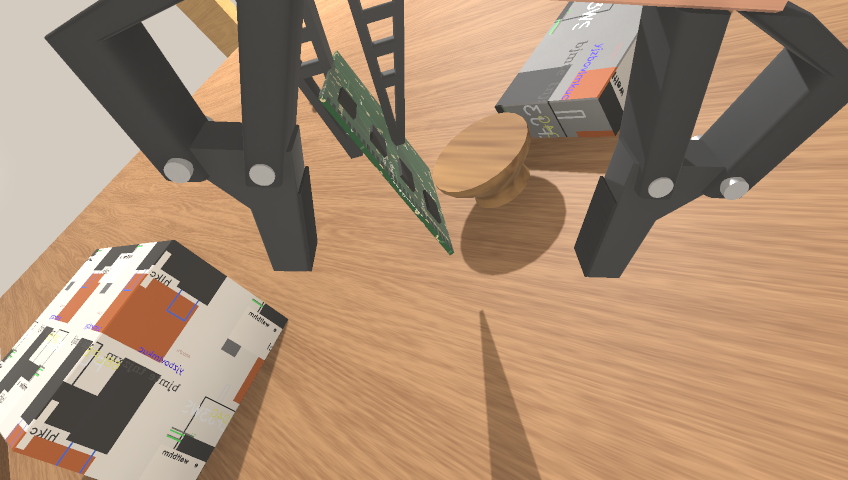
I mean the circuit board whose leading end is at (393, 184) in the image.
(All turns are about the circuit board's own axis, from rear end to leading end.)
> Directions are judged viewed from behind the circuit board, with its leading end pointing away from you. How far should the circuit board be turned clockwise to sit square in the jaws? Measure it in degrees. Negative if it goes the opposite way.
-21
